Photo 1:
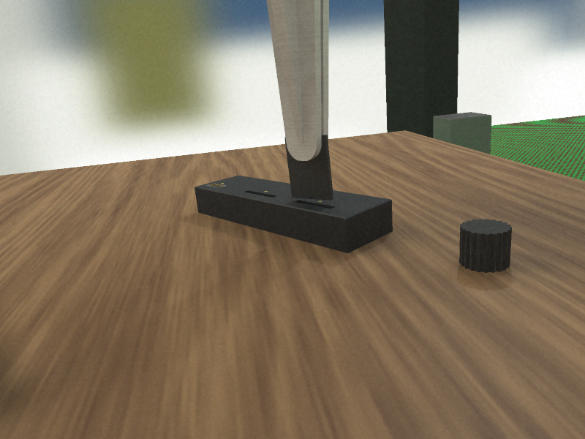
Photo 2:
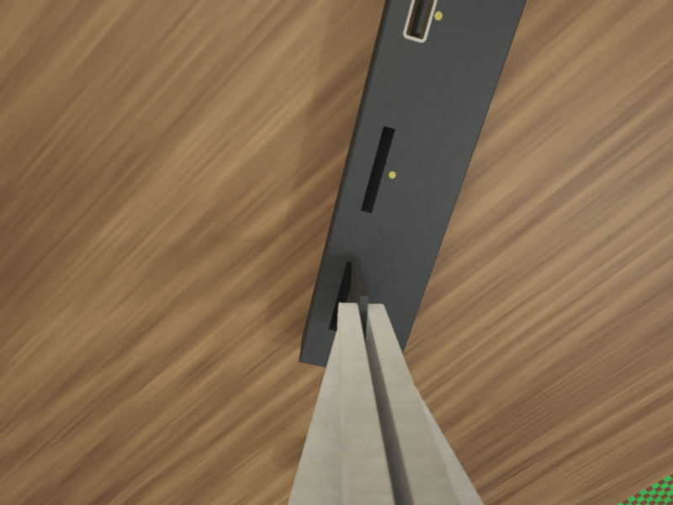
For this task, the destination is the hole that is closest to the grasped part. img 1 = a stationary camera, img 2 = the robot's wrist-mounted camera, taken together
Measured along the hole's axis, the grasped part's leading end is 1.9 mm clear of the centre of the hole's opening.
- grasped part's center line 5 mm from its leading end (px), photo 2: (354, 297)
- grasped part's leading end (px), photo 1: (312, 198)
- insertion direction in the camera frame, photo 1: [0.09, 0.95, 0.30]
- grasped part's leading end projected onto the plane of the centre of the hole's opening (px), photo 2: (353, 289)
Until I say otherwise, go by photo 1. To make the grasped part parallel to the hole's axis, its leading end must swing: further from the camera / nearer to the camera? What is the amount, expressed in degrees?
further, 1°
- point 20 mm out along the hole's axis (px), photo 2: (344, 328)
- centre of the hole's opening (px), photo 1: (314, 204)
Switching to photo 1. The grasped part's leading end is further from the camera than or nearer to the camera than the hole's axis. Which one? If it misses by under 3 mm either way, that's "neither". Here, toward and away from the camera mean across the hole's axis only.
further
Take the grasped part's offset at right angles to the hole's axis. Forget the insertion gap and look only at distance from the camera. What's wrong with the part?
Too far from the camera.
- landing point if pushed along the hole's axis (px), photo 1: (312, 202)
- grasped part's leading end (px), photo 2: (353, 291)
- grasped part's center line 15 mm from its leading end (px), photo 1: (309, 169)
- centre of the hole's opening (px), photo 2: (342, 297)
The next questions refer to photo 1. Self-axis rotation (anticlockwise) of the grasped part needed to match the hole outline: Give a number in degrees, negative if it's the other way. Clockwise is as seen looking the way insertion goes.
-11
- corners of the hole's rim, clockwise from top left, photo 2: (346, 261), (357, 263), (338, 331), (328, 329)
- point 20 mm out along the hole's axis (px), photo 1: (311, 165)
